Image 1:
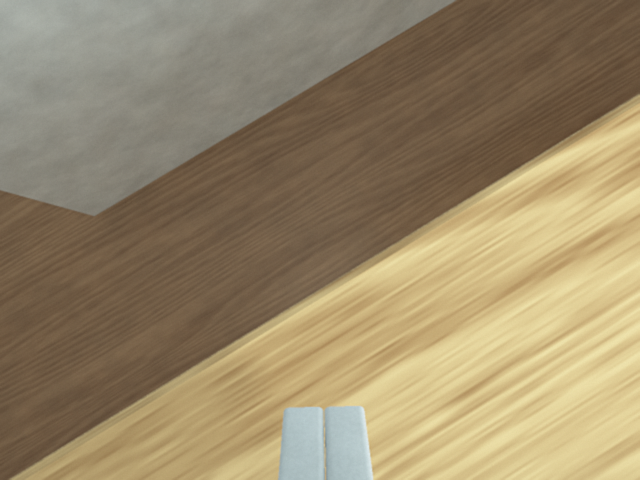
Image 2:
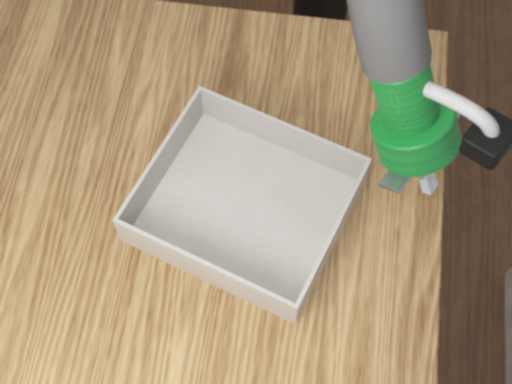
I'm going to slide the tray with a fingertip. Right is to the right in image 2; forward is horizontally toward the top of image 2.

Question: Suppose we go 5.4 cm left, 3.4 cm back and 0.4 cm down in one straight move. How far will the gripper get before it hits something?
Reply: All the way
